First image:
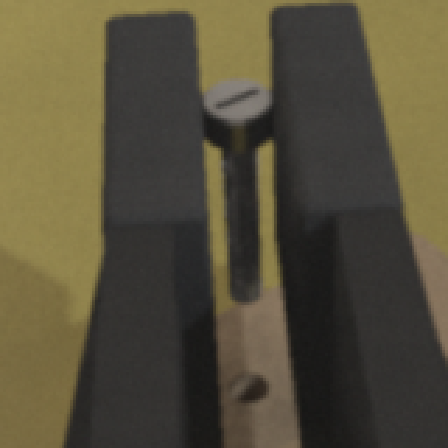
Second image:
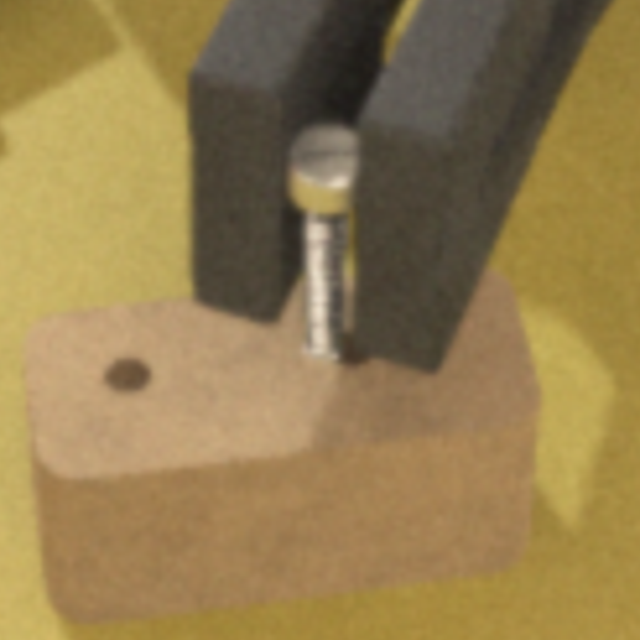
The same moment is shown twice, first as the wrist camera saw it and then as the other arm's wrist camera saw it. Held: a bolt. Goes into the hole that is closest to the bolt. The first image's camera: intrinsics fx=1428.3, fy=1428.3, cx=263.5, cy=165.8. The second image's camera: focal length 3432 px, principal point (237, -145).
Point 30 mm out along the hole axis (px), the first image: (235, 101)
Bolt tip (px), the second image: (324, 346)
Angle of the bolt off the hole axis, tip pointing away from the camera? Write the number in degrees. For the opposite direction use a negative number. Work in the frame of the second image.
0.0
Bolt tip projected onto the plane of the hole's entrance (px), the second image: (322, 399)
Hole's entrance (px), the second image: (350, 348)
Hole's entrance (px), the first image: (248, 388)
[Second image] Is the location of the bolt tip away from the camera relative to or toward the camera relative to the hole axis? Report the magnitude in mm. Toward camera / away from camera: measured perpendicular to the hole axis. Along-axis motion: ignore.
Toward, 4.9 mm
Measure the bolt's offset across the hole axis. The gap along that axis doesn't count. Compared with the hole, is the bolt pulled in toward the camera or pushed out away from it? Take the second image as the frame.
Pulled in
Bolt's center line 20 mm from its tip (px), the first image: (237, 103)
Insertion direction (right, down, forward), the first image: [0.02, 0.78, 0.63]
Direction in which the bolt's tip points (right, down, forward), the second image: [0.00, 0.74, 0.67]
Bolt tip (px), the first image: (245, 293)
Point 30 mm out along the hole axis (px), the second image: (359, 66)
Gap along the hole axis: 6.0 mm
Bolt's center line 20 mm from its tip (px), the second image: (328, 157)
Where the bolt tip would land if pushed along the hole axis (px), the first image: (248, 343)
